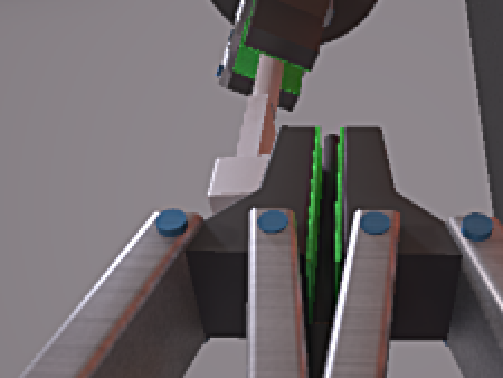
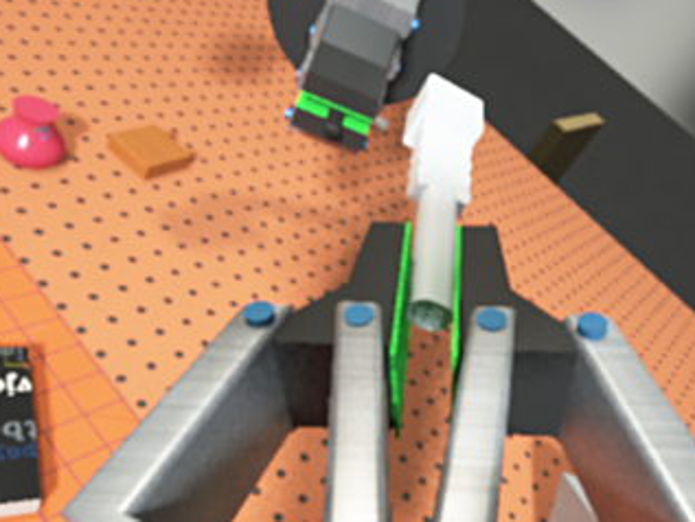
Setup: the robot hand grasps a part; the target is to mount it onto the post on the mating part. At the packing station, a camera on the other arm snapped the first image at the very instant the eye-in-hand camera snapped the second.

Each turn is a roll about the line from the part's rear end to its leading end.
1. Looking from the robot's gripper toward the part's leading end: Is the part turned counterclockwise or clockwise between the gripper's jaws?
clockwise
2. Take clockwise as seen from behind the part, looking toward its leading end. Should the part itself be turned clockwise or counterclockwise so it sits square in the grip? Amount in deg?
29° counterclockwise
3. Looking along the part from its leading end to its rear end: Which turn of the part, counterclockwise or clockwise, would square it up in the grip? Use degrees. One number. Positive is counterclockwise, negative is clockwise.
-29
